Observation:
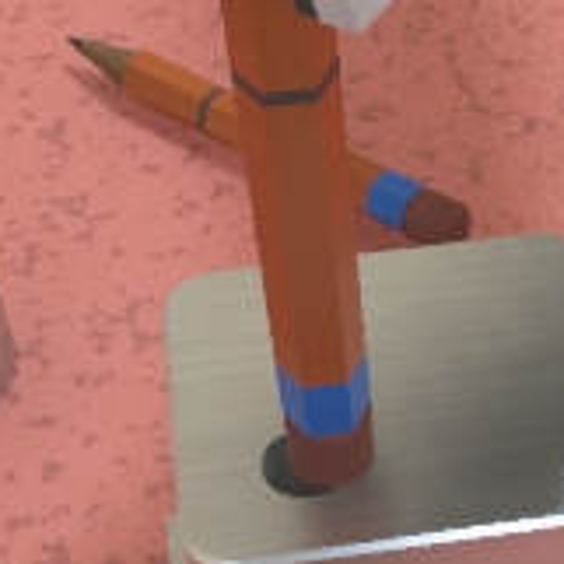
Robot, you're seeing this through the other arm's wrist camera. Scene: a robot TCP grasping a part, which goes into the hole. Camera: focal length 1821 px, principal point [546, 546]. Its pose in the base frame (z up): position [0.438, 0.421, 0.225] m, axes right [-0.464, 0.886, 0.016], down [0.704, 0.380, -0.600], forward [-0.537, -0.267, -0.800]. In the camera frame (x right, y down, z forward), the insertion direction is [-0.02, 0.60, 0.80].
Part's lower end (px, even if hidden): [333, 459]
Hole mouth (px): [305, 462]
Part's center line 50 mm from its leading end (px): [290, 109]
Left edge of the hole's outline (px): [260, 468]
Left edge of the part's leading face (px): [299, 463]
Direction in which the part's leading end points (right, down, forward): [-0.02, 0.60, 0.80]
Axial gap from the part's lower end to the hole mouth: 0 mm
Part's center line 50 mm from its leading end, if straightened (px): [290, 109]
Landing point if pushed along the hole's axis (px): [333, 459]
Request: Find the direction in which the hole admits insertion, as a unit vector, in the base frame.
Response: [0.00, 0.00, -1.00]
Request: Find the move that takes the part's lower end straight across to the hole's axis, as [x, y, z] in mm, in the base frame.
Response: [1.8, -2.5, 0.0]
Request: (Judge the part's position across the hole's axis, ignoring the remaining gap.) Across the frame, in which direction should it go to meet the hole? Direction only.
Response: left
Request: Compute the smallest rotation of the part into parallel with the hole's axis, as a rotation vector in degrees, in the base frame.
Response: [0, 0, 0]
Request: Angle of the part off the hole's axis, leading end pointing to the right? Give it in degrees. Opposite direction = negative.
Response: 0
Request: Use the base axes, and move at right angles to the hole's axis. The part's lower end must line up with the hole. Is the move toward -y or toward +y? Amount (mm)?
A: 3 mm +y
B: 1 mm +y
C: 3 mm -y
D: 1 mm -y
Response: C
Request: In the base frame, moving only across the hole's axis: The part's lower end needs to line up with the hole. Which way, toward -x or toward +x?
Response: +x
